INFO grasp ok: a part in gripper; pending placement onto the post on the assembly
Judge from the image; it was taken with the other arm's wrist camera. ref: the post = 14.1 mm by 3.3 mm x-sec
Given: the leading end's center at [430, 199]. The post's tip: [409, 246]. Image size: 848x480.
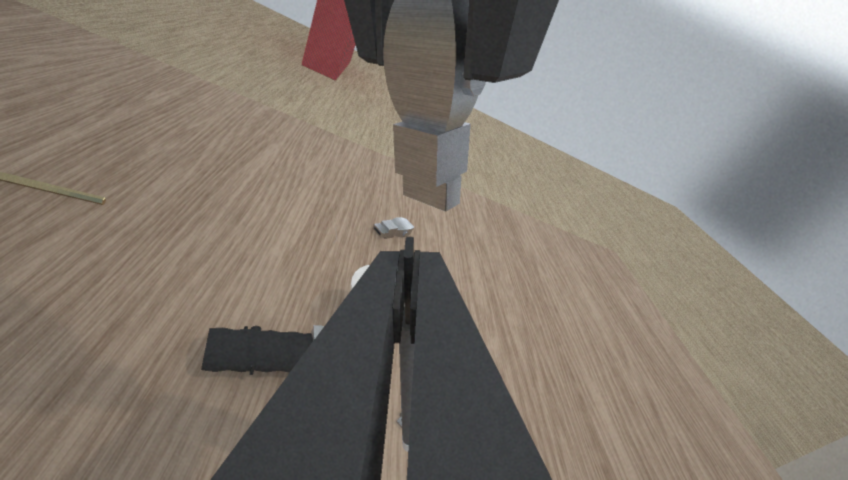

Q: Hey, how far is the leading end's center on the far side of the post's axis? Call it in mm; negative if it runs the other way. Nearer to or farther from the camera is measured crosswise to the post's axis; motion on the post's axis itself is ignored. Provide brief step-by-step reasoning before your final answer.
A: Leading end at [430, 199], post at [409, 246]
Gap along the axis ≈ 19.5 mm
Pushed straight on, it lands at [429, 248]
Its miss has a component of 1.3 px closer to the camera
Scale that way ≈ 1.53 px/mm
Offset = 1.3 / 1.53 = 0.8 mm
=> -0.8
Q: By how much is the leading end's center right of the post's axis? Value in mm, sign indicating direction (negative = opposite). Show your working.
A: Leading end at [430, 199], post at [409, 246]
Gap along the axis ≈ 19.5 mm
Pushed straight on, it lands at [429, 248]
Its miss has a component of 20.6 px right
Scale that way ≈ 2.75 px/mm
Offset = 20.6 / 2.75 = 7.5 mm
=> 7.5
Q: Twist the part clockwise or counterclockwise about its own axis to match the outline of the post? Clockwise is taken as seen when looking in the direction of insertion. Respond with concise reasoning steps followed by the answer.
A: Across its leading end, its midline runs from [409, 191] to [453, 208]
Matched to the post, that would run from [430, 187] to [430, 212]
So it's rolled about 51° counterclockwise
=> clockwise
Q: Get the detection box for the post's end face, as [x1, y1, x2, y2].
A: [403, 236, 414, 257]
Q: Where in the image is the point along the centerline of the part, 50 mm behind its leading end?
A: [433, 25]
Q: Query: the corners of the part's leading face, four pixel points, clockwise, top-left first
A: [402, 195], [417, 188], [460, 203], [446, 212]
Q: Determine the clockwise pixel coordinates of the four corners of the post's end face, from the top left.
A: [405, 236], [414, 236], [412, 257], [403, 257]
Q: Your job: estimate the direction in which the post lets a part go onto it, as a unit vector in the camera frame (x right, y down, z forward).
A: [-0.02, 0.83, 0.55]
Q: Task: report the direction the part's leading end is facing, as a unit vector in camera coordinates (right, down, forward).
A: [-0.01, 0.83, 0.55]
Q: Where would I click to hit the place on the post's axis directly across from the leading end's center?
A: [408, 198]
